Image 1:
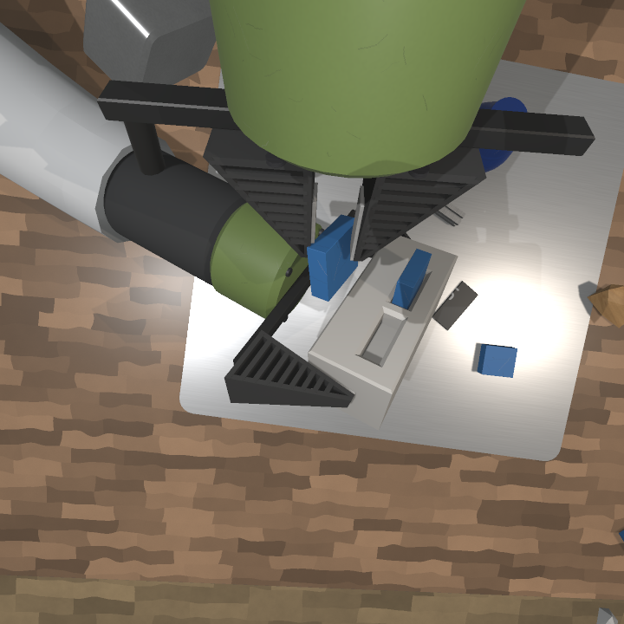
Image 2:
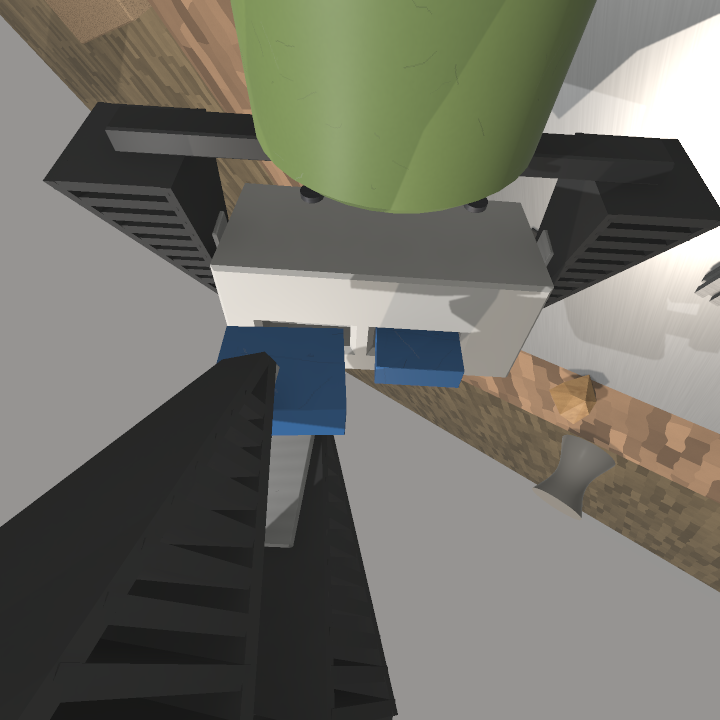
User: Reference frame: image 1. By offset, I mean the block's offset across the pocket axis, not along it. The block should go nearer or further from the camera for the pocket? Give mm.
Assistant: Nearer, 8 mm.
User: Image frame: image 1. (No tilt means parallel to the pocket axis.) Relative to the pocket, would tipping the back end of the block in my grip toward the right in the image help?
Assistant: Yes
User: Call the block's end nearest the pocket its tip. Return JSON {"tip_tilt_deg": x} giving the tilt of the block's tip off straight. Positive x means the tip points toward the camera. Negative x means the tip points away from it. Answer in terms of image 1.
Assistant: {"tip_tilt_deg": 7}
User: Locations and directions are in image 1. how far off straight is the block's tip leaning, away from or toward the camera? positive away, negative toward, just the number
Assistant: -7°
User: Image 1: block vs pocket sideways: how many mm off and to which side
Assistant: 24 mm, left
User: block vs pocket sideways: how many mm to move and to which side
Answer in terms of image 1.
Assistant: 24 mm, right
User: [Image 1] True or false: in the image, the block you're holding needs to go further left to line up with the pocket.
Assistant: False
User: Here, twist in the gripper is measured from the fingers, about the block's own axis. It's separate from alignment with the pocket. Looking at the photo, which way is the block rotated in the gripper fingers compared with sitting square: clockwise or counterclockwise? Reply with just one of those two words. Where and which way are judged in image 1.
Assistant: clockwise
